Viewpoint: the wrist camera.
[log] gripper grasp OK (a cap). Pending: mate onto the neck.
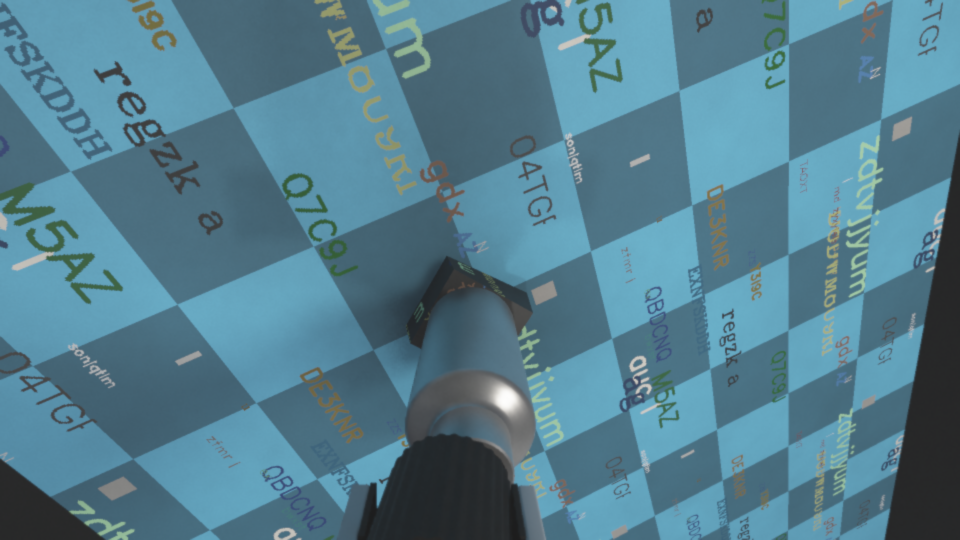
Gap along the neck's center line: 4 mm
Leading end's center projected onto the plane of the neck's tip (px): [450, 477]
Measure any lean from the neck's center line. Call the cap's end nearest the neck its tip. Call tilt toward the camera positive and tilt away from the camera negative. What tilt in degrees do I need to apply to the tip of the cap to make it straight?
+3°
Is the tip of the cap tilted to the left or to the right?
The tip is tilted to the right.
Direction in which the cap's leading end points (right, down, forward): [0.04, -0.22, 0.98]
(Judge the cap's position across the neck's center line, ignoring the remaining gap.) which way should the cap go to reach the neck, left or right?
right
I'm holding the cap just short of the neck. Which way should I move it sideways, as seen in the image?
Right.
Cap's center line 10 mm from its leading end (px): [444, 518]
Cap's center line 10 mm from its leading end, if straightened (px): [447, 520]
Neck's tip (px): [469, 477]
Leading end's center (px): [449, 488]
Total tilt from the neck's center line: 5°
